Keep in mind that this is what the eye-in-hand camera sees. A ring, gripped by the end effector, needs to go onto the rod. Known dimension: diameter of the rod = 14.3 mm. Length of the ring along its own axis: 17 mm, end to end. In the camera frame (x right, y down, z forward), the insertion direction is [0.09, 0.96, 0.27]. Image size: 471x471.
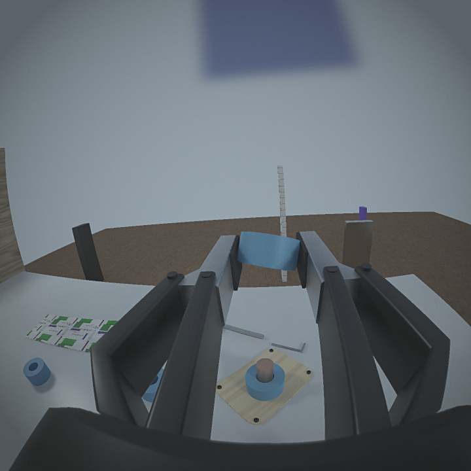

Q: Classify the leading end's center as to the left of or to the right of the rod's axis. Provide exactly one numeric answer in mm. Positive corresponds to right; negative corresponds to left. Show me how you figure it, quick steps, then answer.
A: Leading end at (266, 265), rod at (264, 364)
Gap along the axis ≈ 92.6 mm
Pushed straight on, it lands at (268, 369)
Its miss has a component of 3.2 px right
Scale that way ≈ 1.24 px/mm
Offset = 3.2 / 1.24 = 2.6 mm
Answer: 2.6
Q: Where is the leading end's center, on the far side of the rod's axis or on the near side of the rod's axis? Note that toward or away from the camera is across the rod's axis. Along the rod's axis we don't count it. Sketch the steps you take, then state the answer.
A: Leading end at (266, 265), rod at (264, 364)
Gap along the axis ≈ 92.6 mm
Pushed straight on, it lands at (268, 369)
Its miss has a component of 5.3 px to the near side
Scale that way ≈ 0.91 px/mm
Offset = 5.3 / 0.91 = 5.8 mm
Answer: Near side
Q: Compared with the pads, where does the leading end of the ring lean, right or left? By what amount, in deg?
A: Left, 12°
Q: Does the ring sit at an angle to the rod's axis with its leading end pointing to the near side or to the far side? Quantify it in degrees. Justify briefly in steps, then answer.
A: If it were straight, the ring would be seen about 66° from end-on
It's seen about 87° from end-on
Its rear end leans 87 - 66 = 21° to the far side, so its leading end points to the near side
Answer: Near side, 21°
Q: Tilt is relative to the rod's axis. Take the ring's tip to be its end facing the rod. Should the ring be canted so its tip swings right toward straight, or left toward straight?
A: Right
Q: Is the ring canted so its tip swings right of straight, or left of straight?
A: Left
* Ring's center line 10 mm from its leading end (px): (269, 248)
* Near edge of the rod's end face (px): (264, 370)
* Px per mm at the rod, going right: 1.2
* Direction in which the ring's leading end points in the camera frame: [-0.17, 0.98, -0.06]
